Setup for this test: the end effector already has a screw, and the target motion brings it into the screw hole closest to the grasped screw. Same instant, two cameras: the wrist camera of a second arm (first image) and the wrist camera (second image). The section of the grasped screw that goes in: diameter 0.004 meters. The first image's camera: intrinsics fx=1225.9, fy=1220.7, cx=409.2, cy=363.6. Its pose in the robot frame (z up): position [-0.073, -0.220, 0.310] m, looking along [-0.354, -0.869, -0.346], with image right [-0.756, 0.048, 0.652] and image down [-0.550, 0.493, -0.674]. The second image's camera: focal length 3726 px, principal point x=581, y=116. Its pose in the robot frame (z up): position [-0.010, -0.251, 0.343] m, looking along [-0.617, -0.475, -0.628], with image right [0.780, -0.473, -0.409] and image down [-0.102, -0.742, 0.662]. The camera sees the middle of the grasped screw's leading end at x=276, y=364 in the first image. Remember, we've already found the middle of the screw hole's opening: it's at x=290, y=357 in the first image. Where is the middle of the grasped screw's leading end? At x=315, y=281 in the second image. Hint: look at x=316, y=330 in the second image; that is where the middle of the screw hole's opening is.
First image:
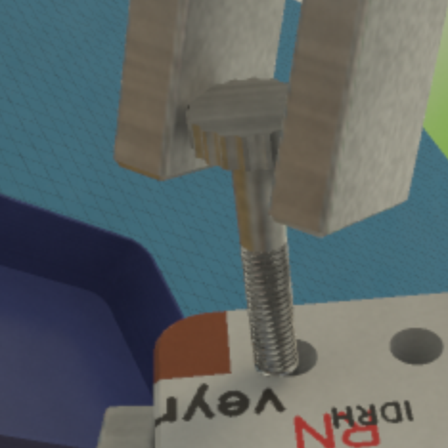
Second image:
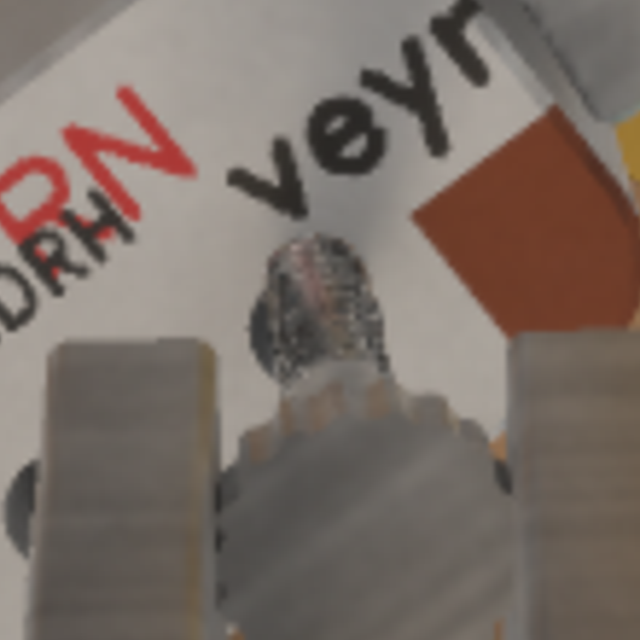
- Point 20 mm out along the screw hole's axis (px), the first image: x=279, y=176
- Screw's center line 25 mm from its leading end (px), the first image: x=249, y=113
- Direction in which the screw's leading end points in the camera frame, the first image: [0.01, 0.77, 0.64]
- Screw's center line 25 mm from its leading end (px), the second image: x=368, y=551
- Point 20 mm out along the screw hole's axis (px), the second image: x=312, y=516
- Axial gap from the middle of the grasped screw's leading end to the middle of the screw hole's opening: 1 mm
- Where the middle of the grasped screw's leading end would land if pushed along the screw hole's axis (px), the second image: x=315, y=274
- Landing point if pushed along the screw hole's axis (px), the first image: x=277, y=371
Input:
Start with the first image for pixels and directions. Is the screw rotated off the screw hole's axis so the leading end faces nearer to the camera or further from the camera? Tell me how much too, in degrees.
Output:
Nearer, 4.5°
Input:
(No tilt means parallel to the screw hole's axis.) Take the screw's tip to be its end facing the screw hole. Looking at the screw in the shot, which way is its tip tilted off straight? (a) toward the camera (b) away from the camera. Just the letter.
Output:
a
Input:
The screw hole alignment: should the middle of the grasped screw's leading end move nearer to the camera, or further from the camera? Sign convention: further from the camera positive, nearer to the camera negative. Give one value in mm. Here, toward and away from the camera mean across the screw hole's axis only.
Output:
+2
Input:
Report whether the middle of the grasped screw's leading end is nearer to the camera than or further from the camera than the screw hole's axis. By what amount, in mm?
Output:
Nearer, 2 mm
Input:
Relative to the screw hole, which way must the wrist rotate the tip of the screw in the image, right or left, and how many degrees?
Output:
Left, 1.7 degrees
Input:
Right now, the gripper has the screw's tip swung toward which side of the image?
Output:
Right
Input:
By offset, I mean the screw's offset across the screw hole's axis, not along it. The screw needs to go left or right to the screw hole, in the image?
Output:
Right
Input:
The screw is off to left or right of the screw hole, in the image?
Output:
Left
